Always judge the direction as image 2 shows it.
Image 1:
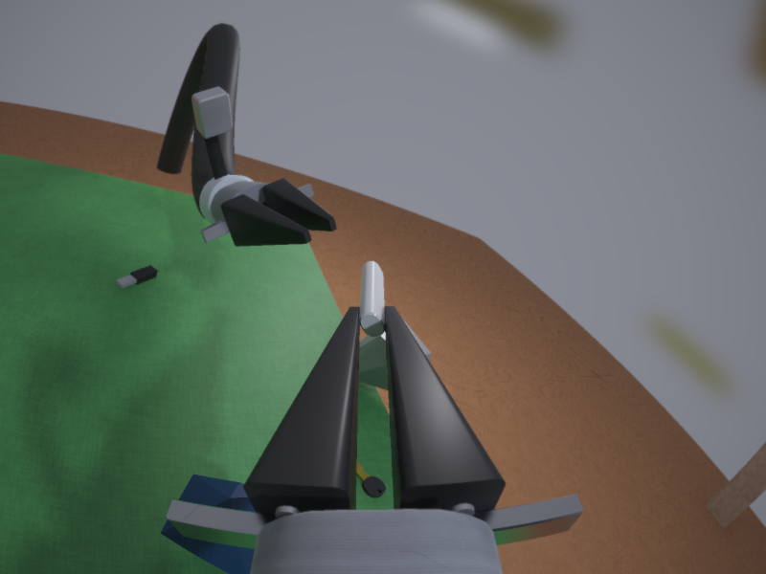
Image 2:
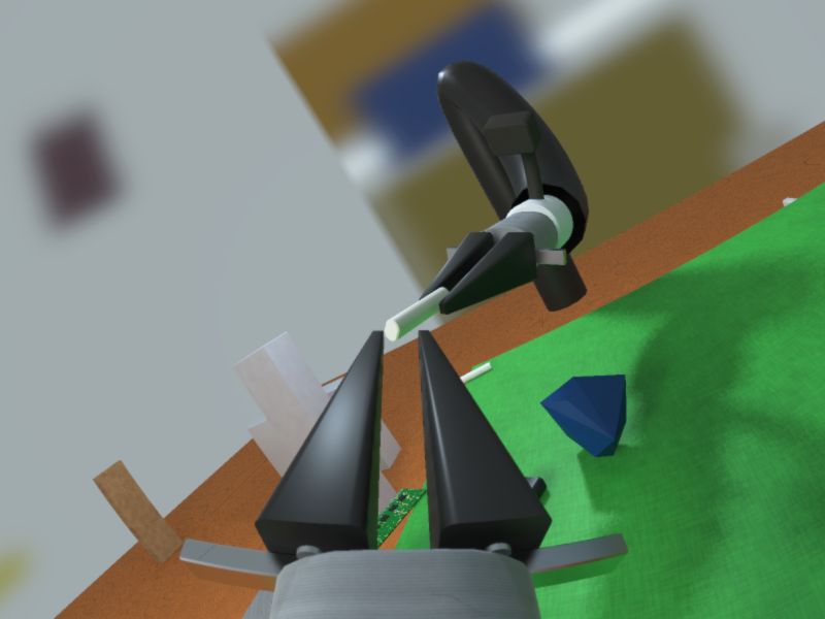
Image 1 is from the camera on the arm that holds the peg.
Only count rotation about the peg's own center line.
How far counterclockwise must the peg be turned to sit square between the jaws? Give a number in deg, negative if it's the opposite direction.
26
